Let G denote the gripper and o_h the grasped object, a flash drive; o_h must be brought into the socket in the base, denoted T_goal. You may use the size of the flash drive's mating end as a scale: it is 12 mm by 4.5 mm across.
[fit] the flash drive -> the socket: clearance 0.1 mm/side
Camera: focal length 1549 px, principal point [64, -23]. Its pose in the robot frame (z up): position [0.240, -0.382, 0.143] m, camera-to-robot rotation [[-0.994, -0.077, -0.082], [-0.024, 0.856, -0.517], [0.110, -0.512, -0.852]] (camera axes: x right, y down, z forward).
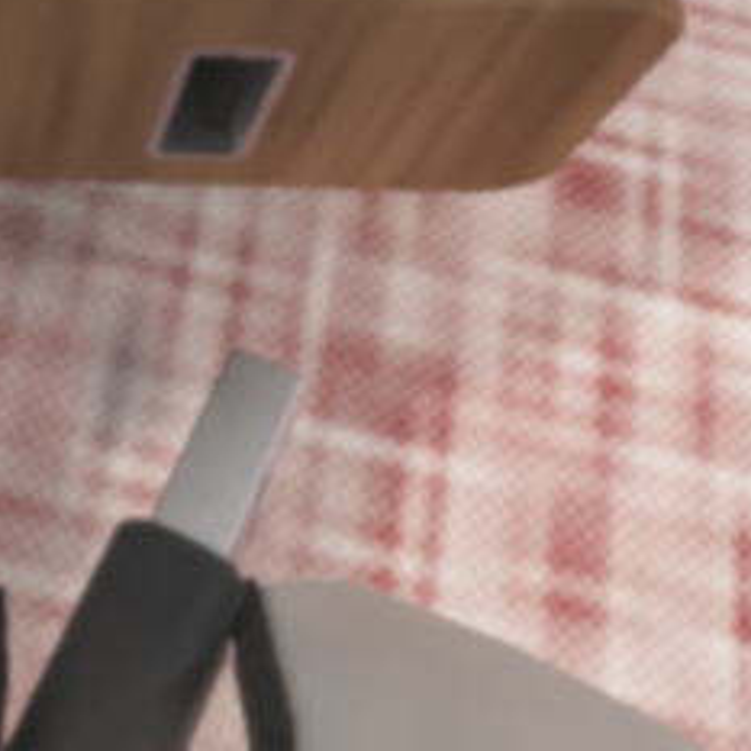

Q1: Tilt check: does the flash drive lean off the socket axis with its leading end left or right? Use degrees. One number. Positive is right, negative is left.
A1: 27
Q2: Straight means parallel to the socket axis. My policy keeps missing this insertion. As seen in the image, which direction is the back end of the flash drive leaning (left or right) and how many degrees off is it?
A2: Left, 27 degrees
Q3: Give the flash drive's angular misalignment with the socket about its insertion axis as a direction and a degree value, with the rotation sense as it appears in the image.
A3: anticlockwise 8 deg
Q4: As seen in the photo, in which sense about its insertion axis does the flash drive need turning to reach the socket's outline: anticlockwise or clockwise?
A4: clockwise
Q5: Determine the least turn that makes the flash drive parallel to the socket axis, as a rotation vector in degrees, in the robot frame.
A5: [-7, 0, 29]
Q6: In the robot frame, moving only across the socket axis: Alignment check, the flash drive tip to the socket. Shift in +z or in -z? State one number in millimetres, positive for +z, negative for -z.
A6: 15.6
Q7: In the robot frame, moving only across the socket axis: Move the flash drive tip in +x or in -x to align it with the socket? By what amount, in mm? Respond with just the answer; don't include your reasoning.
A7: 4.9 mm +x
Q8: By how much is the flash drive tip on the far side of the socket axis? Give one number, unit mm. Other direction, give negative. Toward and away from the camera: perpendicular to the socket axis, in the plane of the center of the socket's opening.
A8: 16.3
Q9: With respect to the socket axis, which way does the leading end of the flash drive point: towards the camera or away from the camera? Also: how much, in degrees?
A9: 15° away
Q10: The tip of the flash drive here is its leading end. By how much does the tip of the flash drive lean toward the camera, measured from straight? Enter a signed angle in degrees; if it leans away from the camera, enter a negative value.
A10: -15°
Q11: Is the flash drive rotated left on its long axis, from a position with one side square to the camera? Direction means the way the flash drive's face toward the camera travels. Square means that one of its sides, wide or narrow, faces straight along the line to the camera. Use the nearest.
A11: Yes
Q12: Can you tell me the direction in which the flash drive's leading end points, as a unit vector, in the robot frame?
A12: [-0.45, -0.88, -0.11]
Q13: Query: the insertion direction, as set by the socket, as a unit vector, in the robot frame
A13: [0.04, -1.00, 0.00]
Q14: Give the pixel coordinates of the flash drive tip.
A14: [260, 407]
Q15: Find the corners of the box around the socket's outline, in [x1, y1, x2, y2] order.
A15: [155, 53, 285, 155]
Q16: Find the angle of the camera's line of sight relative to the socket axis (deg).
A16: 64
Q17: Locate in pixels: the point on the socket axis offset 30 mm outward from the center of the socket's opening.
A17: [263, 716]
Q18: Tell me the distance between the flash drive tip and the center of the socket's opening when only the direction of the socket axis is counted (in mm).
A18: 11.9
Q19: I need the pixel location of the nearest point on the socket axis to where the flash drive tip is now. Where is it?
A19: [233, 320]
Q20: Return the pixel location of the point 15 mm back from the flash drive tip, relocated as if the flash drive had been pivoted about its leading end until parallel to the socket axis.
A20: [283, 683]
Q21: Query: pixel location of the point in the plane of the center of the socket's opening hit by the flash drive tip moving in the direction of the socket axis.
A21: [244, 218]
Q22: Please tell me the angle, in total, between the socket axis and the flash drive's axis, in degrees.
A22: 30
